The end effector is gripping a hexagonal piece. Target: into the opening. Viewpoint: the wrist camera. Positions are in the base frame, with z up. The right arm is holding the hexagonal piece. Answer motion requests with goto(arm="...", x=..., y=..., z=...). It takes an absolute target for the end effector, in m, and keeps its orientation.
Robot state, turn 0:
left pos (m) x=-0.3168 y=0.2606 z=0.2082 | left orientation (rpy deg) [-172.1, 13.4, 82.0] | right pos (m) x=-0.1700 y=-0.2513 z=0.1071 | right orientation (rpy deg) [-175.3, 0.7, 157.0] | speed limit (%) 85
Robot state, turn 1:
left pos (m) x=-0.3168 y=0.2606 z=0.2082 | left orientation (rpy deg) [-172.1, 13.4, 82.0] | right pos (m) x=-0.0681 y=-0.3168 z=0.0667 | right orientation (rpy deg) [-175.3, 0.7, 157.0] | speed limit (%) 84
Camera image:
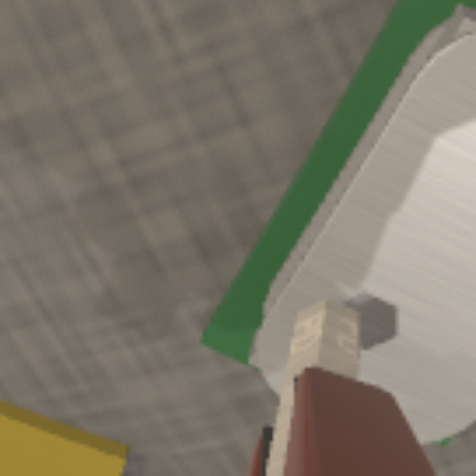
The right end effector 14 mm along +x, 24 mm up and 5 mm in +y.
goto(arm="right", x=-0.0541, y=-0.3118, z=0.0907)
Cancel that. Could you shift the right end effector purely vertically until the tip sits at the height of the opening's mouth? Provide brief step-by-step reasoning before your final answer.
Now at x=-0.0681 y=-0.3168 z=0.0667
Move by x=0.0000 y=0.0000 z=-0.0012
x: -0.0681 + 0.0000 = -0.0681
y: -0.3168 + 0.0000 = -0.3168
z: 0.0667 - 0.0012 = 0.0655
Answer: goto(arm="right", x=-0.0681, y=-0.3168, z=0.0655)
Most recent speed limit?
84%
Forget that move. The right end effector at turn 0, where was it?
x=-0.1700 y=-0.2513 z=0.1071
